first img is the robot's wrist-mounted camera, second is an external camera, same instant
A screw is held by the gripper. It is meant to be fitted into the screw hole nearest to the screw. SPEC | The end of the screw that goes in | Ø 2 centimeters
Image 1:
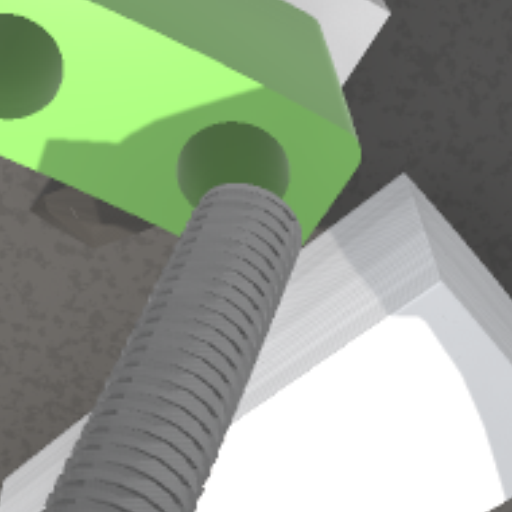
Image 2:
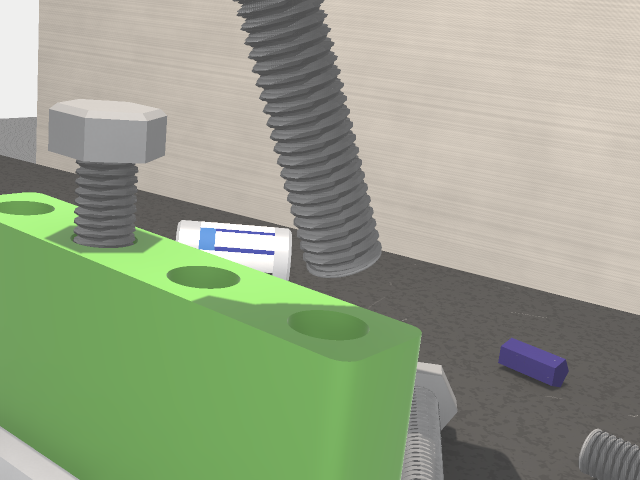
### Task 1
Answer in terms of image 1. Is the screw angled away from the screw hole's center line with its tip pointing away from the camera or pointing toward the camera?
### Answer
Toward

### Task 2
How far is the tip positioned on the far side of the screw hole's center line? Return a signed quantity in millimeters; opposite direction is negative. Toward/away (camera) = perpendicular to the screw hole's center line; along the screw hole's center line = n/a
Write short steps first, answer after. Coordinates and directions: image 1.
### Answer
Image 1: tip at (249, 224), screw hole at (233, 173)
Image 2: tip at (344, 260), screw hole at (328, 324)
Let g be the gap along the axis, d the offset away from image 1's camera, and s the offset to the right in image 1
s ≈ 2.4 mm
In image 1 it looks 9.2 mm out along the axis: 0.43 g + 0.9 d - 0.01 s = 9.2
In image 2 it looks 16.3 mm out along the axis: 0.94 g - 0.35 d - 0.02 s = 16.3
Solving: g = 18.0 mm, d = 1.6 mm
So: +1.6

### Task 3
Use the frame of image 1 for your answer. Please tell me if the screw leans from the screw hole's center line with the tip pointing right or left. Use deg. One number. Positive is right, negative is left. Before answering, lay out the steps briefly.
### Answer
Tip at (249, 224)
50 mm back along its center line: (153, 435)
If it were straight, that would be at (259, 397)
The difference has a component of 110.1 px left
At about 7.01 px/mm, that's 110.1 / 7.01 = 15.7 mm
Its rear end leans asin(15.7 / 50) = 18° that way, so its tip points right
So: +18
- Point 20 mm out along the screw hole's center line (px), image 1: (235, 222)
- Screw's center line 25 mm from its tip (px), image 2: (321, 168)
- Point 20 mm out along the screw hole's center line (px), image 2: (336, 249)
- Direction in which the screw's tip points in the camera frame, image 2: [0.24, 0.89, 0.39]
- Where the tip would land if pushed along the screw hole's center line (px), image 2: (336, 327)
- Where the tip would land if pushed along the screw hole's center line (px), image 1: (246, 180)

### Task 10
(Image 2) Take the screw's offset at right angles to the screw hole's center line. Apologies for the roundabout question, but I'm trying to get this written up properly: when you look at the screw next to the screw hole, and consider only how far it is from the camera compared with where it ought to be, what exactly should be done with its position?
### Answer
Move it farther from the camera

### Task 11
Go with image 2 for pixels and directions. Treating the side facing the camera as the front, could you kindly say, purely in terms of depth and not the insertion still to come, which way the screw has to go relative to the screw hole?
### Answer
Toward the back
